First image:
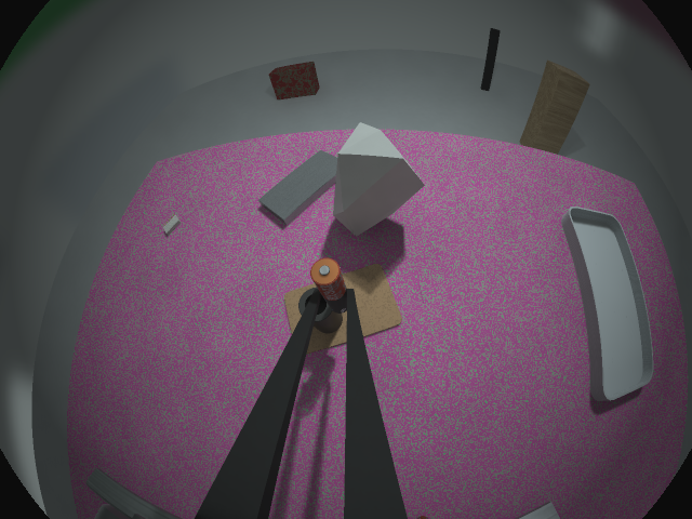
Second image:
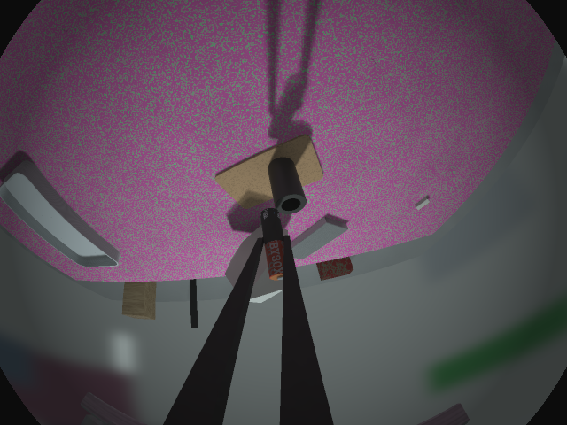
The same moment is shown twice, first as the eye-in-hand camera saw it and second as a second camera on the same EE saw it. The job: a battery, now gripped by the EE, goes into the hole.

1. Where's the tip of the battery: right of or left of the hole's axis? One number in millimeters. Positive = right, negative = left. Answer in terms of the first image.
17
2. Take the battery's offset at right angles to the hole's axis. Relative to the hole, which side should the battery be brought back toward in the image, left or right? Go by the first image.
Left
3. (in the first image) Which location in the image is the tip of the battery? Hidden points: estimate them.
(340, 303)
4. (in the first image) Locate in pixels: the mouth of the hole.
(315, 304)
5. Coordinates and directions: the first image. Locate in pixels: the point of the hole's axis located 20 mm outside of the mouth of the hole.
(307, 294)
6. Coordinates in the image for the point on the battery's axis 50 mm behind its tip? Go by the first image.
(324, 271)
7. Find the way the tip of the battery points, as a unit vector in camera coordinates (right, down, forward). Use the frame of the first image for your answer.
[0.12, 0.46, 0.88]
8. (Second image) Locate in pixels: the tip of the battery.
(269, 213)
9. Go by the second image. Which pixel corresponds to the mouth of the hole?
(291, 204)
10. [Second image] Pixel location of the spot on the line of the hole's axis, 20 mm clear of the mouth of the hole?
(296, 226)
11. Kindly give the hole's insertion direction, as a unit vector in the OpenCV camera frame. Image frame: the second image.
[-0.18, -0.80, 0.57]
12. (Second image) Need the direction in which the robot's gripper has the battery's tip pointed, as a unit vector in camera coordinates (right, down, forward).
[-0.18, -0.80, 0.57]
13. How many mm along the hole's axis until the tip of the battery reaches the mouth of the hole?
5 mm
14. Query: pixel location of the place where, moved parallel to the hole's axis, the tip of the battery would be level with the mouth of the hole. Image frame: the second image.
(268, 208)
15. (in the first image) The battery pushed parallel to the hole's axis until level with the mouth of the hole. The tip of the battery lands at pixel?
(341, 305)
